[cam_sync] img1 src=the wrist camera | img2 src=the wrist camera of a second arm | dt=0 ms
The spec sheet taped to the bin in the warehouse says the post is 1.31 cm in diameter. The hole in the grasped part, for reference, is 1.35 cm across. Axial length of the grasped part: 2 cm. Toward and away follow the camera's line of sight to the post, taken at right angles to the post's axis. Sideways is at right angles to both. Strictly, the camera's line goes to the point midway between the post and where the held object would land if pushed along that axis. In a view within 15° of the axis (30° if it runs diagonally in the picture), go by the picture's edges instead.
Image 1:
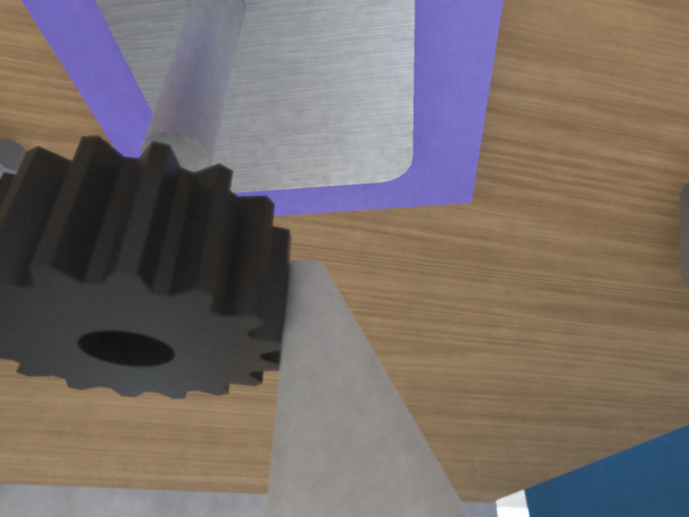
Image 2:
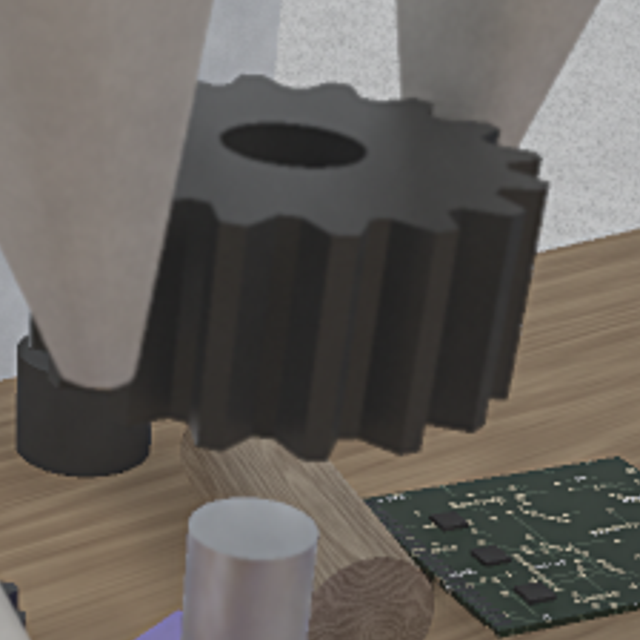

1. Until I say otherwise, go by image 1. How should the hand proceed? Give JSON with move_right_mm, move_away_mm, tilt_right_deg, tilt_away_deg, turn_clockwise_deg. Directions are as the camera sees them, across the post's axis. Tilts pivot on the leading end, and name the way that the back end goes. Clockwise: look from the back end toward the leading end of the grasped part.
{"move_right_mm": 0.1, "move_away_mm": 0.1, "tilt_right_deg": -1, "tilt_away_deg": -2, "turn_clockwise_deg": 0}
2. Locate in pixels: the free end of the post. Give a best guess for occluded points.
[177, 158]
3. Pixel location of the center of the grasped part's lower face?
[155, 238]
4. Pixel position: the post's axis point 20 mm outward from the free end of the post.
[154, 242]
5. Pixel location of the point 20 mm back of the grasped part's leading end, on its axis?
[127, 348]
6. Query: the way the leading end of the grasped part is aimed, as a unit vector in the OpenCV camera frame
[0.00, -0.84, 0.55]
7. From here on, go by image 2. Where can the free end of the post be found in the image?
[253, 527]
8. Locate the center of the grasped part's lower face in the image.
[268, 350]
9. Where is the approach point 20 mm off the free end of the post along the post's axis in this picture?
[269, 342]
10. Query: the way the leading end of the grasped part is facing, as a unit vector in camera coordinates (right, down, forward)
[-0.07, 0.87, 0.49]
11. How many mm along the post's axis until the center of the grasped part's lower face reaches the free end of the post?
19 mm
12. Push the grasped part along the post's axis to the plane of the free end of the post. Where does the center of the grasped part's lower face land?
[252, 527]
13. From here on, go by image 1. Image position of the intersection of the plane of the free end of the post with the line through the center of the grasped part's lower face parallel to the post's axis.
[177, 158]
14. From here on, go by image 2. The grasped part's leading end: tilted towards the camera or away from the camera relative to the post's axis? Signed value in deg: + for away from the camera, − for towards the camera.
1
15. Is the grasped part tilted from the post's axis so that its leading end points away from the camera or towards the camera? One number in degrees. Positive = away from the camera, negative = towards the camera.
1
